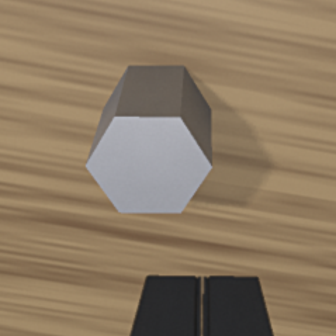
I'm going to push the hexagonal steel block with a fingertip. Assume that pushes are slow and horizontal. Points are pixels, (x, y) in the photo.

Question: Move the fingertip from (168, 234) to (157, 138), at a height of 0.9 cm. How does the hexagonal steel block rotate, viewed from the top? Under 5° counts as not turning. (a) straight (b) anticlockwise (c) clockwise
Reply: a
